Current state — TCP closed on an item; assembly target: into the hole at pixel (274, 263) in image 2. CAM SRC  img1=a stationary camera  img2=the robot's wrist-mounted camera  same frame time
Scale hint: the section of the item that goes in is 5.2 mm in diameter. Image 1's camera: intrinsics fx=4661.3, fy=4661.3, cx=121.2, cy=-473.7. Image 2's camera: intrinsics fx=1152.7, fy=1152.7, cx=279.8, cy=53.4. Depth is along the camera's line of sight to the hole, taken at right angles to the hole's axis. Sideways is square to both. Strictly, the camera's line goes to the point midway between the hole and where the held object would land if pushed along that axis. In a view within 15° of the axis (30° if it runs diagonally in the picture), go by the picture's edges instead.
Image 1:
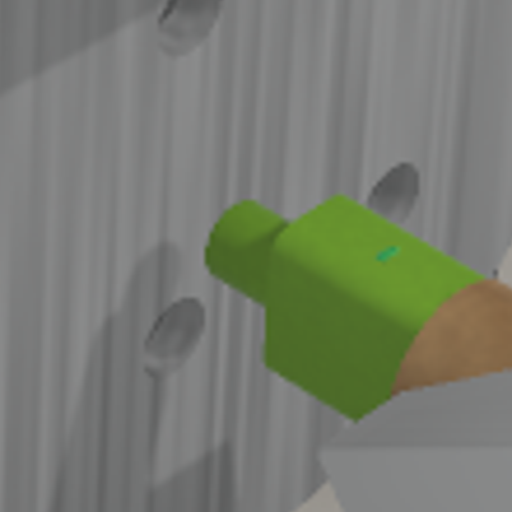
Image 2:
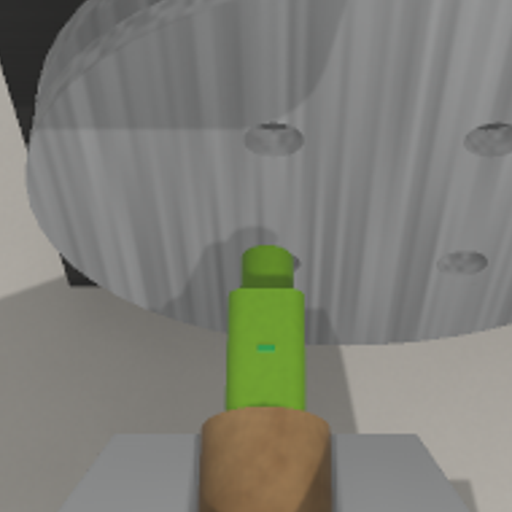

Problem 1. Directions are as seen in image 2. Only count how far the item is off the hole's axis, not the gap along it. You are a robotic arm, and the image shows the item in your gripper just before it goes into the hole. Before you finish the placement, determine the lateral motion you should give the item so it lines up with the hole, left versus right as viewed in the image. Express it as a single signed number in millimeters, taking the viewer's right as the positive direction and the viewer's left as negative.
+0.8 mm

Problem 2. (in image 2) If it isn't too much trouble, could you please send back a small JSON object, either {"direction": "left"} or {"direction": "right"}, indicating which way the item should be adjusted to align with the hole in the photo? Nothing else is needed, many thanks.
{"direction": "right"}

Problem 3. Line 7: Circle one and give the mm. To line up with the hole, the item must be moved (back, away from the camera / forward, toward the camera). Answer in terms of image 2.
Back, away from the camera, 10.8 mm

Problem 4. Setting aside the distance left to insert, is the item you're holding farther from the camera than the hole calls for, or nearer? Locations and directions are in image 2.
Nearer

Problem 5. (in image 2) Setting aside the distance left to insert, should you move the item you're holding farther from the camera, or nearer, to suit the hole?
Farther
